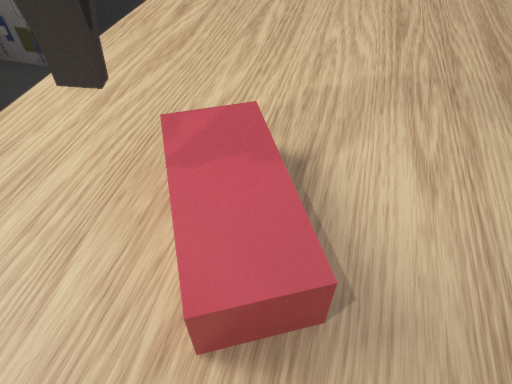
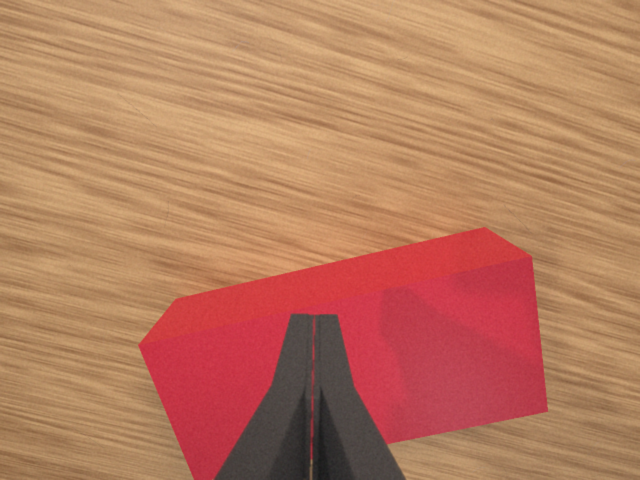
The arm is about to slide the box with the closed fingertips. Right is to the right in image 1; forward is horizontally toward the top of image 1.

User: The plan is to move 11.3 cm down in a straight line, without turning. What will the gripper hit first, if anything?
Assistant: Nothing
